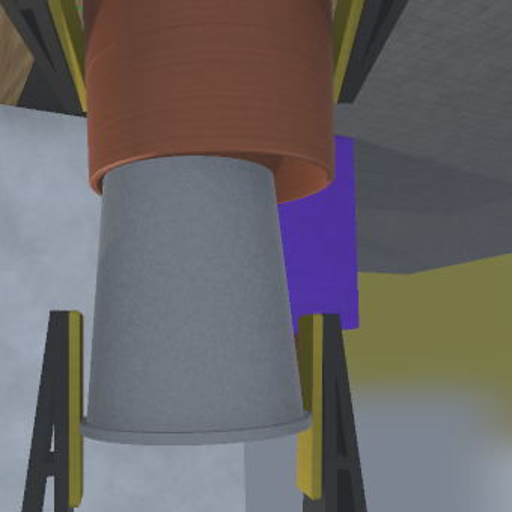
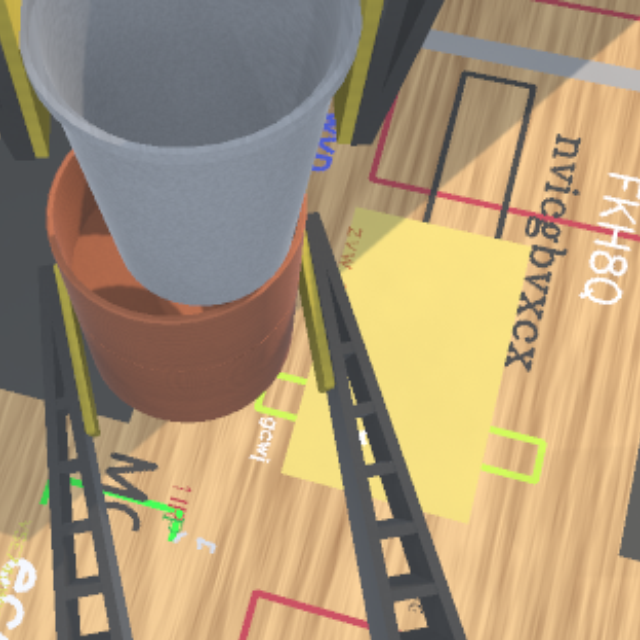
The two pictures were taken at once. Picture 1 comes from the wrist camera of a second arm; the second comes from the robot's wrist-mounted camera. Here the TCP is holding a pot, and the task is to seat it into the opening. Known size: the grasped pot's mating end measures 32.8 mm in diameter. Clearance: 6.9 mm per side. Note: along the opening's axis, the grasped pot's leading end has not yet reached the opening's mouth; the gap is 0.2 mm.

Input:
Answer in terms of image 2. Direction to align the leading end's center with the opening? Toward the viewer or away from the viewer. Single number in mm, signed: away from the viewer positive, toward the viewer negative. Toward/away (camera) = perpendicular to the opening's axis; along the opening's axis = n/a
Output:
5.6

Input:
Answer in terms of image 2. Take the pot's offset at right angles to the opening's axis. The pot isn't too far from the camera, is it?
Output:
No, it isn't.

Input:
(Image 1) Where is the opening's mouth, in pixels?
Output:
(211, 186)

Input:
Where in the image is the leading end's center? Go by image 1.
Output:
(188, 180)

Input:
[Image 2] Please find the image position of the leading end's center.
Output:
(204, 226)

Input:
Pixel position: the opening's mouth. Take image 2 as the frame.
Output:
(174, 204)

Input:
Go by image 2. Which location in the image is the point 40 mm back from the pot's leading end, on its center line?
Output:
(191, 55)

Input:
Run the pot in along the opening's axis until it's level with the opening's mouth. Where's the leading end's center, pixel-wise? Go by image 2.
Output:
(204, 227)

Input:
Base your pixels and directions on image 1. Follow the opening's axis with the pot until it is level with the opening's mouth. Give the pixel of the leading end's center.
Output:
(188, 179)
